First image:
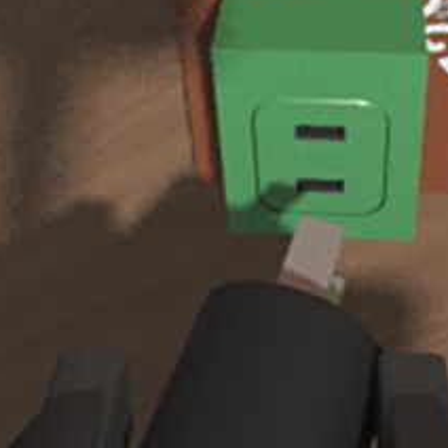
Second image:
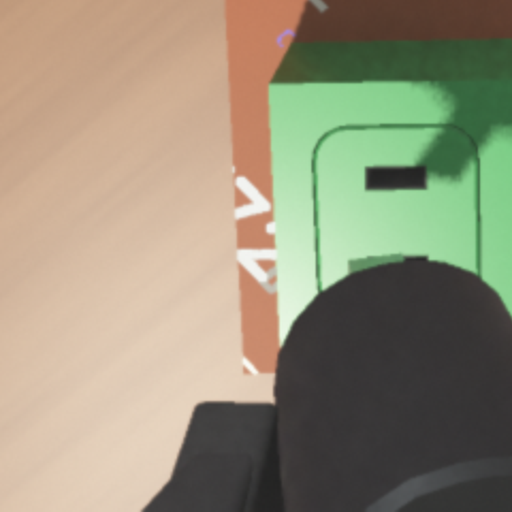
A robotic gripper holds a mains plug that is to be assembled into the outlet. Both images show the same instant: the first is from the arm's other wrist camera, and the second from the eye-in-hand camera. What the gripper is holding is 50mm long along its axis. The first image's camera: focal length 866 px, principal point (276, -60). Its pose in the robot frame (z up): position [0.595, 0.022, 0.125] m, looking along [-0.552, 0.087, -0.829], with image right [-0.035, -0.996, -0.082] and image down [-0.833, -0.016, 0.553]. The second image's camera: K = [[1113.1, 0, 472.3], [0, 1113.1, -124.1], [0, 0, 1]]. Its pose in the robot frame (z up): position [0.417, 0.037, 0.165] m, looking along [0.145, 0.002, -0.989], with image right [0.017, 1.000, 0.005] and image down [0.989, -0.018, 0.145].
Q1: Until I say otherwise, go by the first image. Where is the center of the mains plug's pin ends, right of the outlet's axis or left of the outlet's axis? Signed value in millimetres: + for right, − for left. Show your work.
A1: Tip at (324, 248), outlet at (320, 160)
Gap along the axis ≈ 18.9 mm
Pushed straight in, it lands at (328, 151)
Its miss has a component of 7.8 px right
Scale that way ≈ 6.04 px/mm
Offset = 7.8 / 6.04 = 1.3 mm
Answer: 1.3

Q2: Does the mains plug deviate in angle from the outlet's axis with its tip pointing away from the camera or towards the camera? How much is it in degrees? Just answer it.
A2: Towards, 2 degrees

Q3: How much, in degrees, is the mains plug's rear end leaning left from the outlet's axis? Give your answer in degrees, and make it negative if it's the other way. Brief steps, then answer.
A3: Tip at (324, 248)
20 mm back along its center line: (282, 377)
If it were straight, that would be at (318, 381)
The difference has a component of 36.5 px left
At about 7.79 px/mm, that's 36.5 / 7.79 = 4.7 mm
Its rear end leans asin(4.7 / 20) = 14° that way, so its tip points right
Answer: 14

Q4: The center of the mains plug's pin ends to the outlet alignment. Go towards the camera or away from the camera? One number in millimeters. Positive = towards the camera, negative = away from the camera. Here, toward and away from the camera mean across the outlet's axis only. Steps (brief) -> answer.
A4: The first image: tip at (324, 248), outlet at (320, 160)
The second image: tip at (376, 312), outlet at (397, 223)
Let g be the gap along the axis, d the offset away from the first image's camera, and s the offset to the right in the first image
s ≈ 1.3 mm
In the first image it looks 12.6 mm out along the axis: 0.74 g + 0.67 d = 12.6
In the second image it looks 10.2 mm out along the axis: 0.44 g - 0.89 d + 0.11 s = 10.2
Solving: g = 18.8 mm, d = -2.0 mm
Answer: -2.0
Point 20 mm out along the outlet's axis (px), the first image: (314, 263)
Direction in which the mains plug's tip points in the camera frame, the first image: [0.31, -0.56, 0.77]
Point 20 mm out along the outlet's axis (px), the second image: (386, 301)
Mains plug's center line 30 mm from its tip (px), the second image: (427, 472)
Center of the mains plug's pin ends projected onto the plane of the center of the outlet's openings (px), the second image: (387, 237)
